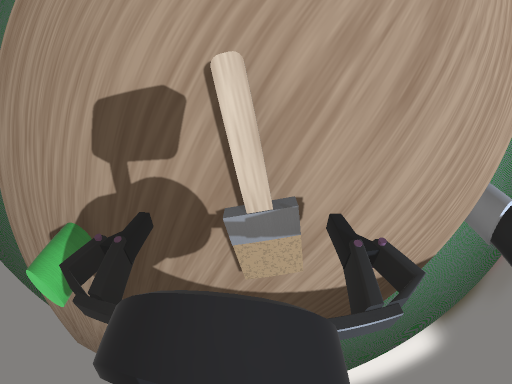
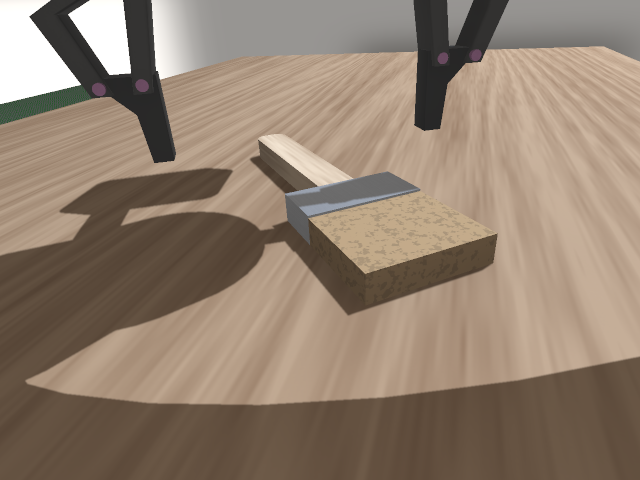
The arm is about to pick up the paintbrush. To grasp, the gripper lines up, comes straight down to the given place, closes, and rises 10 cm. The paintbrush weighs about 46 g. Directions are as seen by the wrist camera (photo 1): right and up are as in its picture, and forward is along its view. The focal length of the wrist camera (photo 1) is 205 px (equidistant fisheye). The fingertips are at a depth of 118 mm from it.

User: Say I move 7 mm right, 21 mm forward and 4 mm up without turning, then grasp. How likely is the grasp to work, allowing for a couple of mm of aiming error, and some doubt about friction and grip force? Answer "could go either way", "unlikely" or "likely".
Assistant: could go either way

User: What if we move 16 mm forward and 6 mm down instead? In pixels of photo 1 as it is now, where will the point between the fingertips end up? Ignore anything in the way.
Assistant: (238, 227)

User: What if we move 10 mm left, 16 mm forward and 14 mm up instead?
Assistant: (224, 197)

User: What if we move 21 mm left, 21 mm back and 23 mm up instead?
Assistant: (189, 182)

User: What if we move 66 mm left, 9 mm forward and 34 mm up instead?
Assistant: (144, 167)

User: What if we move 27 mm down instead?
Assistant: (237, 266)
